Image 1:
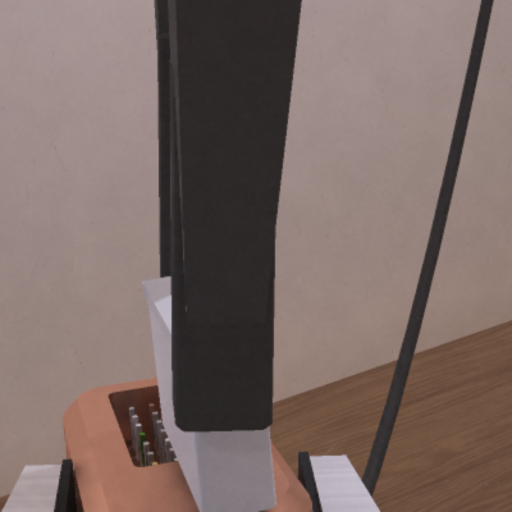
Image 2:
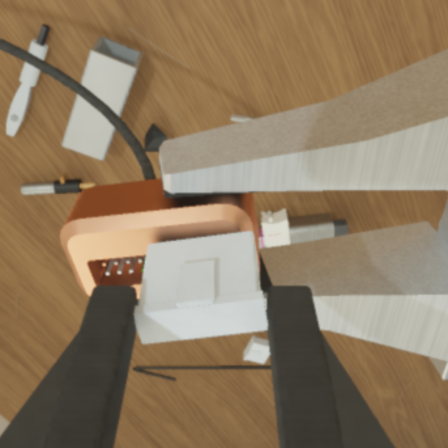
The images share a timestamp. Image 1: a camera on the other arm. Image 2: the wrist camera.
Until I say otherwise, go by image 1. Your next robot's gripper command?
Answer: Tilt the held plug's rear end 3.3° farther from the camera, pivoting on its leading end. Shift the held plug 7.7 mm left and 15.0 mm farther from the camera. Then guide it straight in.

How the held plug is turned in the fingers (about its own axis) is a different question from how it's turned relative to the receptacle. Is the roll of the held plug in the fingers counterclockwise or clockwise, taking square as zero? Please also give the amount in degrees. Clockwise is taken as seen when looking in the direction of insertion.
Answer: 9.1° counterclockwise

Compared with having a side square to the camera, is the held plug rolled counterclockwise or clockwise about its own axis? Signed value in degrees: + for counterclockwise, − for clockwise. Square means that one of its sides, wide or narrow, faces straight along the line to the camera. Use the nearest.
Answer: +11.2

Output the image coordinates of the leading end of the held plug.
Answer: (214, 462)

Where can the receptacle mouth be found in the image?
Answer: (152, 422)

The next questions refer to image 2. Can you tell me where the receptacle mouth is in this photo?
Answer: (140, 270)

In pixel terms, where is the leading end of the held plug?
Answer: (202, 250)

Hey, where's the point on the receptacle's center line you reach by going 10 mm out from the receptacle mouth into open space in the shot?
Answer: (132, 301)

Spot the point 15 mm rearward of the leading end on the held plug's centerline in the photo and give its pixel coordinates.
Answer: (201, 301)

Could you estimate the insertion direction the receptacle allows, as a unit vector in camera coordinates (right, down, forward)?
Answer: [0.05, -0.53, 0.85]

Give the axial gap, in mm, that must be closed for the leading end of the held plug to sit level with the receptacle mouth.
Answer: 0.9 mm

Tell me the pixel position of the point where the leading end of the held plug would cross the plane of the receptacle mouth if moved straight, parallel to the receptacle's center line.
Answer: (203, 248)

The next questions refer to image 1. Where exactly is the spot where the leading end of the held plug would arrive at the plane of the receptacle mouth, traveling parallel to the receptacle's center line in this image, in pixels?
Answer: (215, 469)
